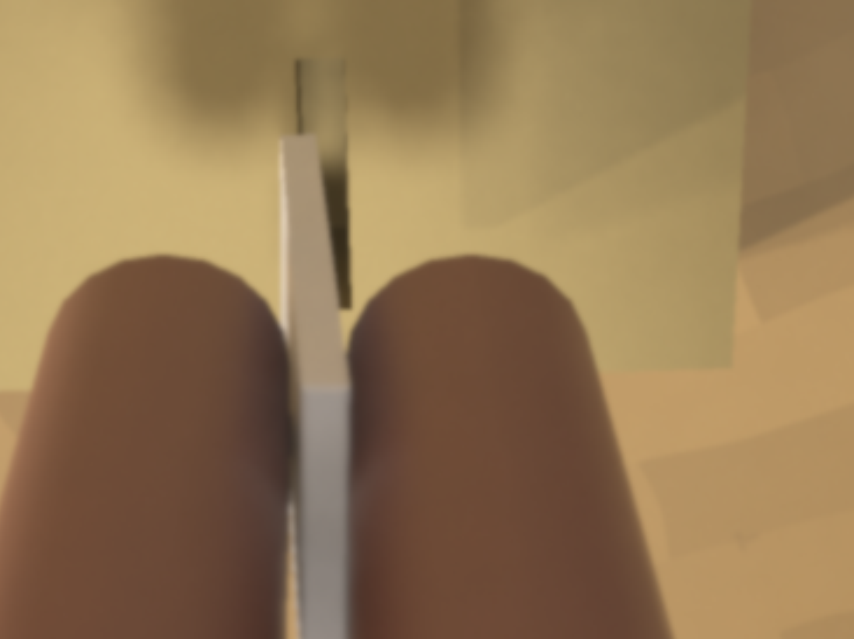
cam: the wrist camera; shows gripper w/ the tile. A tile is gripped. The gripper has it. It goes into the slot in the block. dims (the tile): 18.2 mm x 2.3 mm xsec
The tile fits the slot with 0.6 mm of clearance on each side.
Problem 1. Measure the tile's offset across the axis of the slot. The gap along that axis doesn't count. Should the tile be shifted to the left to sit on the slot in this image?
No
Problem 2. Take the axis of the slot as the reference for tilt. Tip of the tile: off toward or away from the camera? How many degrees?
Away, 2.3°
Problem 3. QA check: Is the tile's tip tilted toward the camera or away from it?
The tip is tilted 2.3° away from the camera.
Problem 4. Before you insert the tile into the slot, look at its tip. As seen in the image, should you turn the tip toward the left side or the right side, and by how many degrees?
The right side, 2.4 degrees
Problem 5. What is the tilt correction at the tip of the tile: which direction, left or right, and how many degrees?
Right, 2.4°
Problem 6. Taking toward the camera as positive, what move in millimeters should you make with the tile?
1.3 mm
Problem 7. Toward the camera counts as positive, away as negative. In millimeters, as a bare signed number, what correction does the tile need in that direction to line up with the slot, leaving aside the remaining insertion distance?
1.3
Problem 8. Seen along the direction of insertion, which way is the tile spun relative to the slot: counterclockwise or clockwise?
It's spun clockwise.
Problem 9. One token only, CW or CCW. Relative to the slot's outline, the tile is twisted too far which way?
CW
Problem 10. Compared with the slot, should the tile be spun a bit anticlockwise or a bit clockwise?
anticlockwise
